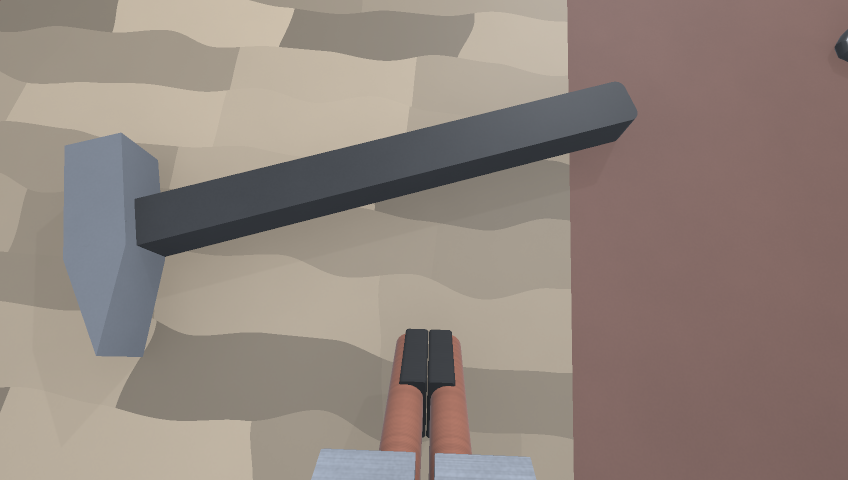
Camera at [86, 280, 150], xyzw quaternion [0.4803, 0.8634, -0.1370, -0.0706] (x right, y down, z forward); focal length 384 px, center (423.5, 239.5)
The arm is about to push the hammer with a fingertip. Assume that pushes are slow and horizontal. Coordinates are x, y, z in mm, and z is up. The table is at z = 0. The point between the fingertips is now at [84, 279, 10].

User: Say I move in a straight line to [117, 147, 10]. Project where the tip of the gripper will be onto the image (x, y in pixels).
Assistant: [89, 242]

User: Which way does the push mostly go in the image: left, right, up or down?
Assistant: left

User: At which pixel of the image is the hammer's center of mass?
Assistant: [157, 218]

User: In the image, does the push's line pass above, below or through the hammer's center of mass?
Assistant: Below it

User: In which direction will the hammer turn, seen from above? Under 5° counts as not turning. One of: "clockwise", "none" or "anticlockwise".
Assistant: clockwise

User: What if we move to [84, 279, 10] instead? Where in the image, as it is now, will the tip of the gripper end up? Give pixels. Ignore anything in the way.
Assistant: [428, 355]

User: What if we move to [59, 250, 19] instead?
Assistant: [395, 248]
